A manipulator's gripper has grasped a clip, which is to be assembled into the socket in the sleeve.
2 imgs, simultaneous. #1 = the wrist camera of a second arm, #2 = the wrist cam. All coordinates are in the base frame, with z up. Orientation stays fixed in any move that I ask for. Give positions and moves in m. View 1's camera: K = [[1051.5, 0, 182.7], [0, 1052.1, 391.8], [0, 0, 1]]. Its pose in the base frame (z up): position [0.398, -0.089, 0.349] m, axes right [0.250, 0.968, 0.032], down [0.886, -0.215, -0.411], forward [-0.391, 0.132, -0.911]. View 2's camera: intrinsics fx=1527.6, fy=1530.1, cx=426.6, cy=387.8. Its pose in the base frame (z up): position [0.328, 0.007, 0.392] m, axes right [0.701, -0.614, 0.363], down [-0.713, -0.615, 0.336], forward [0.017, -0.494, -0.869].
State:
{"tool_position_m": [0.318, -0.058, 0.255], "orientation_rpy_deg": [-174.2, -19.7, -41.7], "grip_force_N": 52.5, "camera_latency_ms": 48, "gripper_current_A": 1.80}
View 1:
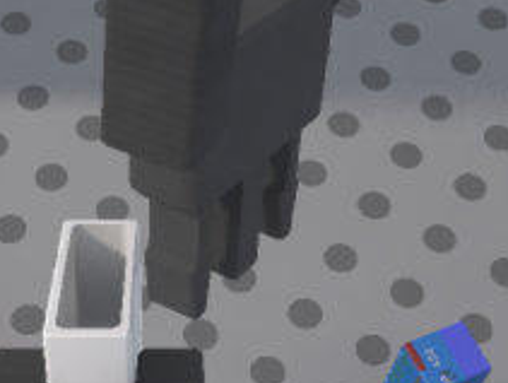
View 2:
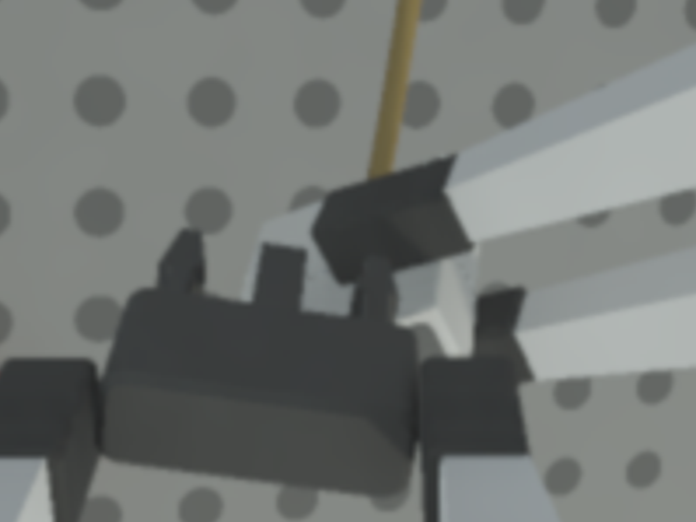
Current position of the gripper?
[0.318, -0.058, 0.255]

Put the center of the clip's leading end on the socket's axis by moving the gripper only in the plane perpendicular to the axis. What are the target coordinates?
[0.313, -0.074, 0.254]

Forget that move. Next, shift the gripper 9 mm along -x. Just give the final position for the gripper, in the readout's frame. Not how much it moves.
[0.309, -0.058, 0.255]
